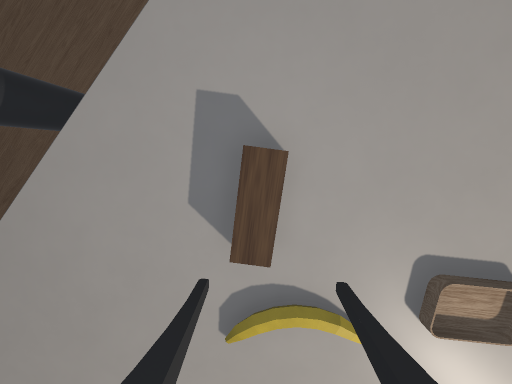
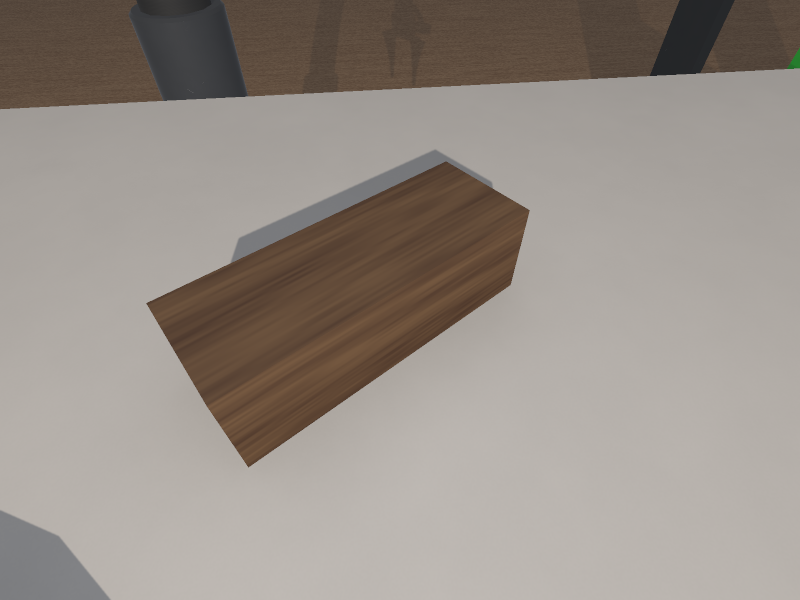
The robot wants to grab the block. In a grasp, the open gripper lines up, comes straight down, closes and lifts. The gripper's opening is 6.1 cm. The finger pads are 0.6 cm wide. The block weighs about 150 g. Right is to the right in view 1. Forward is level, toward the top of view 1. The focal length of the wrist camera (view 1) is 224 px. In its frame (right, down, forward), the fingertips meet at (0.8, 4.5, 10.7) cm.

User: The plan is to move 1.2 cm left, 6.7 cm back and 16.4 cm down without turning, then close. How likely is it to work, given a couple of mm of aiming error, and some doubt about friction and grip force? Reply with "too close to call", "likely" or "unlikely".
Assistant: too close to call

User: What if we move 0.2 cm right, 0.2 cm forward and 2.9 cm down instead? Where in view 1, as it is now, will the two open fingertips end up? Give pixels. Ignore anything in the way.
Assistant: (223, 252) and (324, 255)

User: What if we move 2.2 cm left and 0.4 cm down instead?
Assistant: (167, 277) and (289, 280)

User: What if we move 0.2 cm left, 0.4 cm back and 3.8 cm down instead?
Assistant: (218, 254) and (312, 256)

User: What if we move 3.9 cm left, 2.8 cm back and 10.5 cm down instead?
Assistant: (194, 245) and (257, 246)

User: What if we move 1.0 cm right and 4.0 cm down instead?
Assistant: (237, 247) and (330, 249)

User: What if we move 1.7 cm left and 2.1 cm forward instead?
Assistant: (170, 242) and (301, 244)

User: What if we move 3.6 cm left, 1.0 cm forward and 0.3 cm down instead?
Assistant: (136, 261) and (261, 264)

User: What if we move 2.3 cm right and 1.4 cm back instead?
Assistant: (256, 309) and (381, 312)
